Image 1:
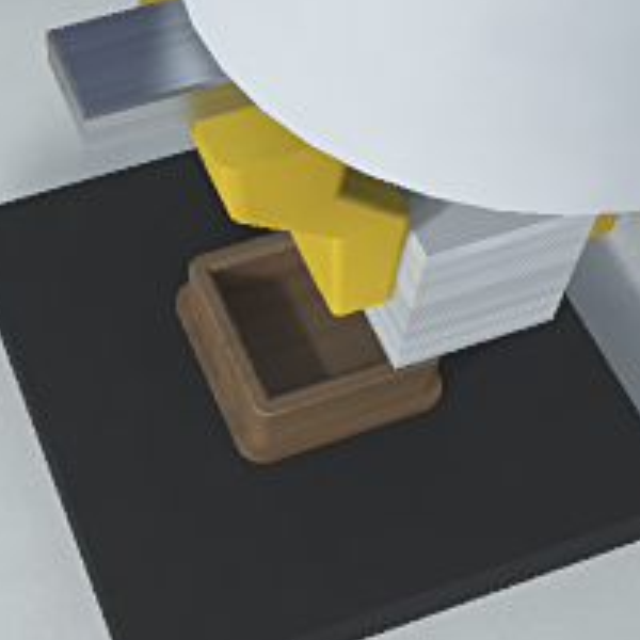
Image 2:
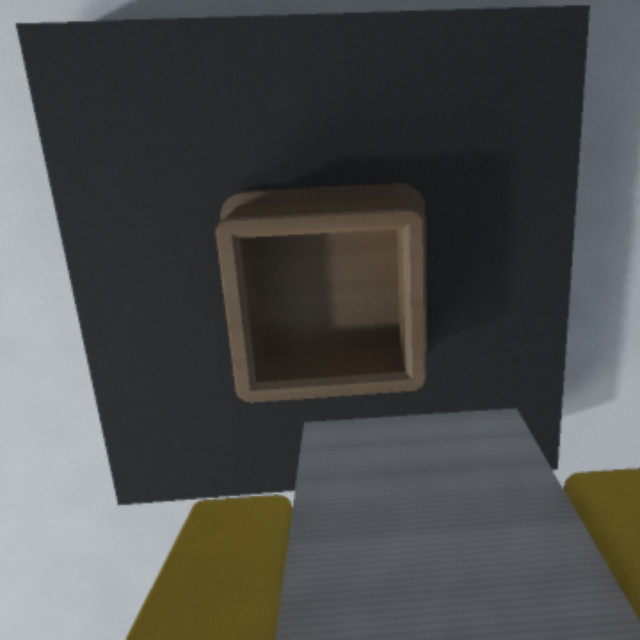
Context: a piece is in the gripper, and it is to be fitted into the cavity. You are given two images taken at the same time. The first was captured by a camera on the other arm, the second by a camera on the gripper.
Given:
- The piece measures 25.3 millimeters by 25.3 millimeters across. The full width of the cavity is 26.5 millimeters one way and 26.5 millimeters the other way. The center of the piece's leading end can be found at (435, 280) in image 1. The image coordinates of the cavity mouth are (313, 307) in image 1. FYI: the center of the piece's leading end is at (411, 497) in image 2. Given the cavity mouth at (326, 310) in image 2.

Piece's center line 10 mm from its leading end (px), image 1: (446, 240)
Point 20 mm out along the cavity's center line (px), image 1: (326, 237)
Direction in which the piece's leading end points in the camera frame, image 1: [0.01, 0.53, 0.85]
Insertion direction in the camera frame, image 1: [0.00, 0.51, 0.86]
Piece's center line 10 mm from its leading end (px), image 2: (425, 576)
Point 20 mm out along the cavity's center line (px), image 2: (321, 380)
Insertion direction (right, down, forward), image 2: [-0.06, -0.24, 0.97]
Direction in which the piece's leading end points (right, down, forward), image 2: [-0.06, -0.22, 0.97]
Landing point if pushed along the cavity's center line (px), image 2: (392, 385)
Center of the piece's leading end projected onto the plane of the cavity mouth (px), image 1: (409, 361)
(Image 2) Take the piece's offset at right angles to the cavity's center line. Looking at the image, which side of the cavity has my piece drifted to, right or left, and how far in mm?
Right, 10.4 mm
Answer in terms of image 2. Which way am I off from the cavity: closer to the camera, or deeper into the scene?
Deeper into the scene.
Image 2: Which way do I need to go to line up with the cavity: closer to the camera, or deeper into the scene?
Closer to the camera.
